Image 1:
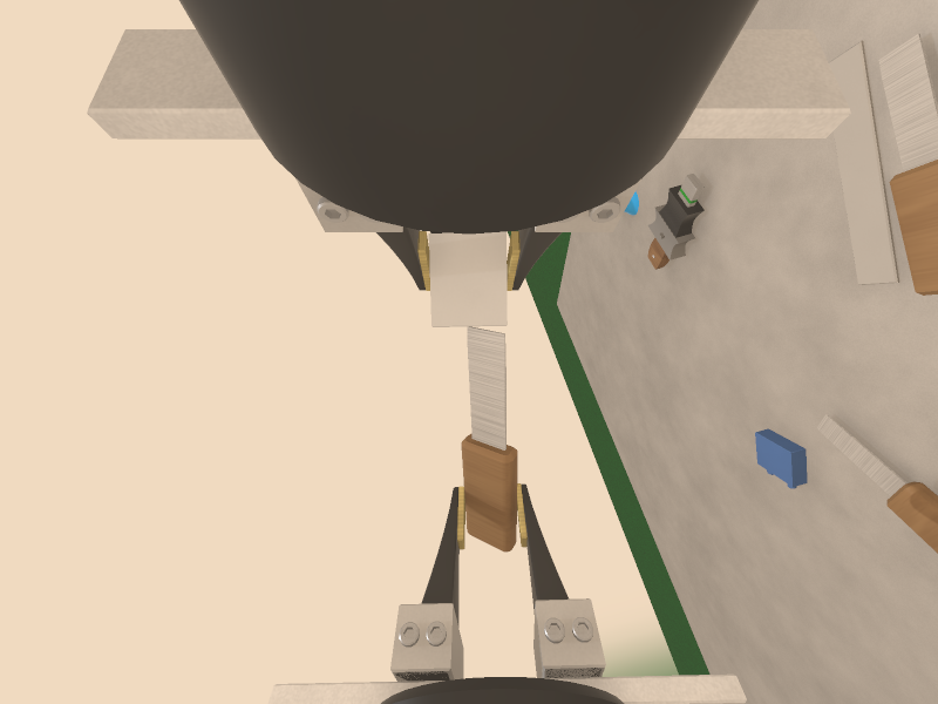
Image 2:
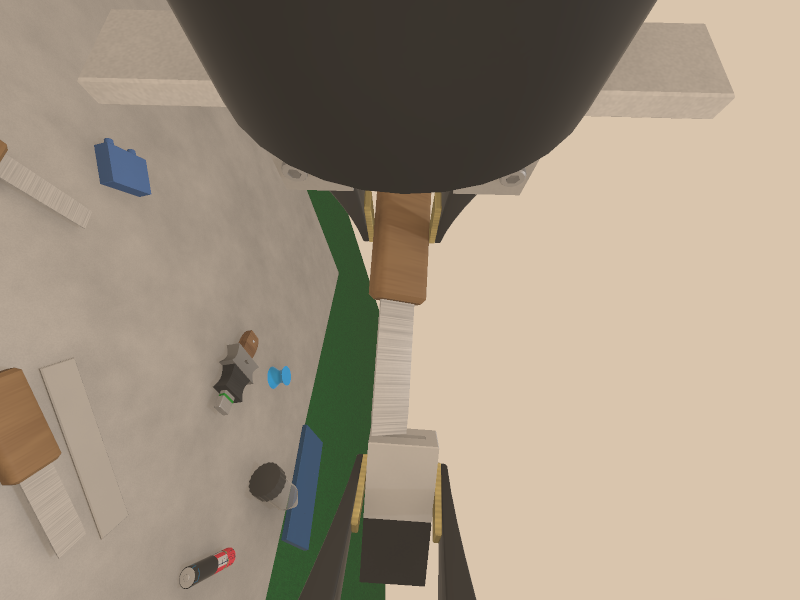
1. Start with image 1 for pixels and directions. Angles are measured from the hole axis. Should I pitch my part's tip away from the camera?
Yes.

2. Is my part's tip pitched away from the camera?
No.

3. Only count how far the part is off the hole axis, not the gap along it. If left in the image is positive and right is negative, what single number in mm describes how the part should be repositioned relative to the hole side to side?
+5.5 mm

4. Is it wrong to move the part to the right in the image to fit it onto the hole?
Yes

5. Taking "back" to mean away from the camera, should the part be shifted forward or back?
back

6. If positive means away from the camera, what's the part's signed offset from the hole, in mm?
-2.3 mm

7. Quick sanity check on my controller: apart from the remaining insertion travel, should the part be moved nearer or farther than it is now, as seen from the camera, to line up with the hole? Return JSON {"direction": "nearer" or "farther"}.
{"direction": "farther"}
